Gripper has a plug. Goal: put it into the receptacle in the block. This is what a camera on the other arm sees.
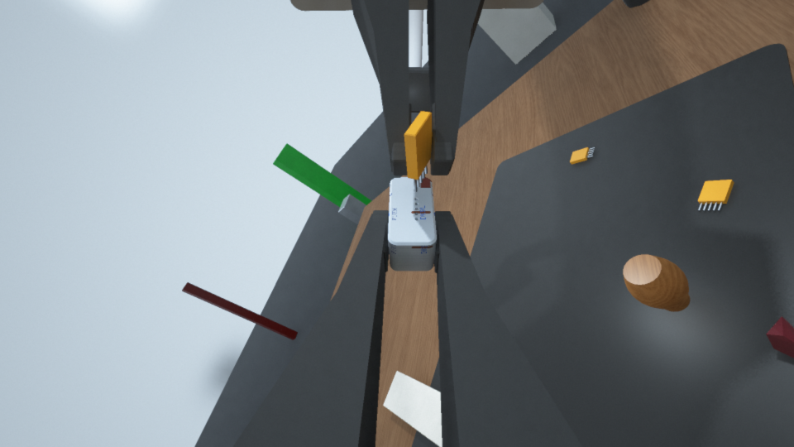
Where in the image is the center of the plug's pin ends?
(421, 181)
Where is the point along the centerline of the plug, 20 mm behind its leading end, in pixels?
(418, 130)
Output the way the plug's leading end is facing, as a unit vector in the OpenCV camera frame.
[0.09, 0.69, 0.72]
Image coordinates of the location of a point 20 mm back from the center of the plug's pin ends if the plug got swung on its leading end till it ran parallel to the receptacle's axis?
(423, 131)
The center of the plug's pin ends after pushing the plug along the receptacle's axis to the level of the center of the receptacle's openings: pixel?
(420, 204)
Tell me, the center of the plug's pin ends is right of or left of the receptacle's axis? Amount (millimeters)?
right, 1 mm
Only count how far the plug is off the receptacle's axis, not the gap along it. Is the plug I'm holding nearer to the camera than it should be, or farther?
It's farther than it should be.
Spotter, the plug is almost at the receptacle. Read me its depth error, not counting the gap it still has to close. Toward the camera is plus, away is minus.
-2 mm
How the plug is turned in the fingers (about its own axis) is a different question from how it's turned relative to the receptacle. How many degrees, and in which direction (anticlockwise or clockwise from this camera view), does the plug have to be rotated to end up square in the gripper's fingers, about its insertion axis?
22°, anticlockwise
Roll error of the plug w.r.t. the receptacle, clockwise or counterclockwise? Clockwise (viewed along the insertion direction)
clockwise
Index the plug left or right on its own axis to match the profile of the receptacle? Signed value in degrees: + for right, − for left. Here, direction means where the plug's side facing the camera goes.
22
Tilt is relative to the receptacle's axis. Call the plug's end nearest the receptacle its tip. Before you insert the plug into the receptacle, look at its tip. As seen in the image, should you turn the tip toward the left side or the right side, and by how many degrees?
The left side, 4 degrees
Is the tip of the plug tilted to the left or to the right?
The tip is tilted to the right.
